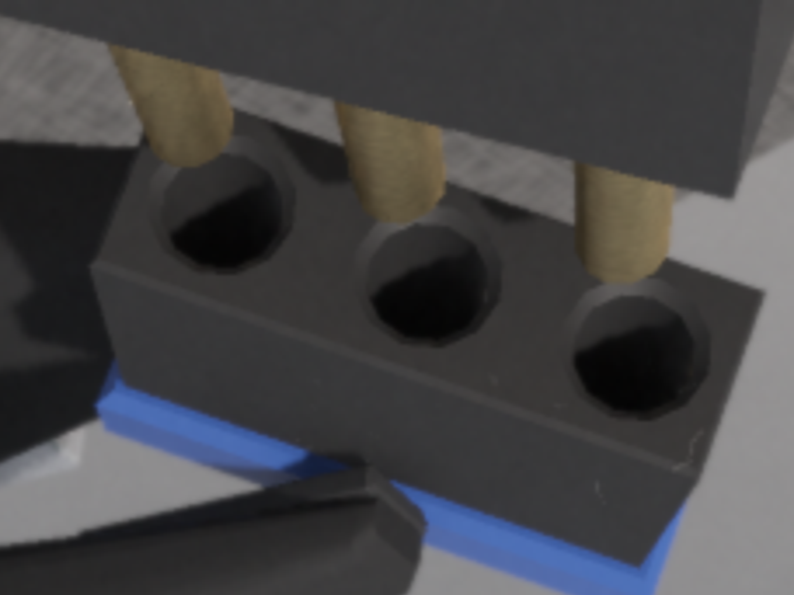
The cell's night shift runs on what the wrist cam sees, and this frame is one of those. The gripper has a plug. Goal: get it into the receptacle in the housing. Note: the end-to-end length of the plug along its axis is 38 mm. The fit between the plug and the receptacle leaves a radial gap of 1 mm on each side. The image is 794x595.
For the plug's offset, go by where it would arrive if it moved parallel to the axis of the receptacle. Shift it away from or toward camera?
Toward

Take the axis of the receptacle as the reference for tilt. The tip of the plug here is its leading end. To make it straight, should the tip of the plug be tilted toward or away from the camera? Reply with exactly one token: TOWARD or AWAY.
AWAY

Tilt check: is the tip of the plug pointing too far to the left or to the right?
right

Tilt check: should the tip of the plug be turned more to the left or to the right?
left

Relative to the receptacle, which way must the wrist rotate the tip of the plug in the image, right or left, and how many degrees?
Left, 10 degrees

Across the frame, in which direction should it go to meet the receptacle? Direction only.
right

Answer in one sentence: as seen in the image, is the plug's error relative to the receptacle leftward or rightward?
Its error is leftward.
